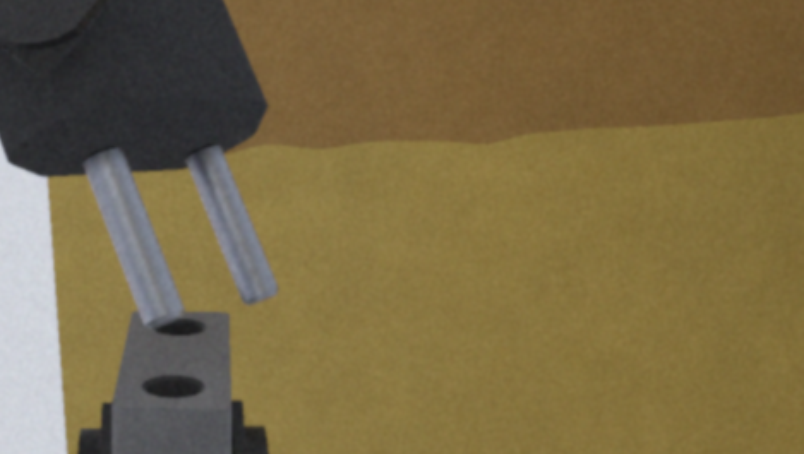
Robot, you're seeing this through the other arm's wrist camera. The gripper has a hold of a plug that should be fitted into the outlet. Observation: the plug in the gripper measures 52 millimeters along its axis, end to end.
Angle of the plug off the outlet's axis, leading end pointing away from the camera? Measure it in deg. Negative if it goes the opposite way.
-24
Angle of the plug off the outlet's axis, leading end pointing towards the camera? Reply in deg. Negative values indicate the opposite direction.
24
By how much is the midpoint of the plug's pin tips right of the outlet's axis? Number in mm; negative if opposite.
4
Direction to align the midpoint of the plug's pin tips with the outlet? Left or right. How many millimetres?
left, 4 mm
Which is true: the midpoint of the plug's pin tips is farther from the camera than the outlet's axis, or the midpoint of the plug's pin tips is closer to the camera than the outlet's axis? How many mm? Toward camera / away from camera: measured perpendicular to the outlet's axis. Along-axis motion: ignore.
closer, 3 mm
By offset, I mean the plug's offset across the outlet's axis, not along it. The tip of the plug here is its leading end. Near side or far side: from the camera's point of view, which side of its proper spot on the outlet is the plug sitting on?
Near side
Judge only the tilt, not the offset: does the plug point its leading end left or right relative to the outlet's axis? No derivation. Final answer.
right
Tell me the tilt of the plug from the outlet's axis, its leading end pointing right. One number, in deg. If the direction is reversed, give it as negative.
22
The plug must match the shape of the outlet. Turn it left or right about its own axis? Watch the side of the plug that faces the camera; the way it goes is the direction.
right
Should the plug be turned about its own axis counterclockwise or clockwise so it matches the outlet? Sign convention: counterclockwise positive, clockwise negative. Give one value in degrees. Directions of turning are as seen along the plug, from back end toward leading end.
30
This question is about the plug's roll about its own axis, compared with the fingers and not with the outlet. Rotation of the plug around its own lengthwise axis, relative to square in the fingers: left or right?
left
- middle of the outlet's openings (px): [176, 354]
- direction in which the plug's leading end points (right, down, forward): [0.36, 0.90, -0.23]
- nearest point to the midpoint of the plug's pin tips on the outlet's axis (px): [176, 301]
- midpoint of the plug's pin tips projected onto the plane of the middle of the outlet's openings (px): [216, 365]
